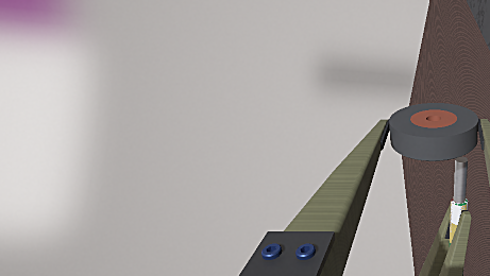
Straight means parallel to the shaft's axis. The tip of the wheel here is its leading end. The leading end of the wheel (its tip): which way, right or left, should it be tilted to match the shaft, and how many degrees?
Left, 2°
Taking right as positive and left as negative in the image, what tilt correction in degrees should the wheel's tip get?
-2°
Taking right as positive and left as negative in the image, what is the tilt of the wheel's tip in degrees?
2°
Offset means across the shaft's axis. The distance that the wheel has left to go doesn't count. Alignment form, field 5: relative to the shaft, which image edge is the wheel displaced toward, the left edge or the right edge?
Left edge
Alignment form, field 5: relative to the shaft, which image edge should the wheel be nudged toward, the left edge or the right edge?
Right edge
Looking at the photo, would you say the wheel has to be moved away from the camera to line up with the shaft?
Yes
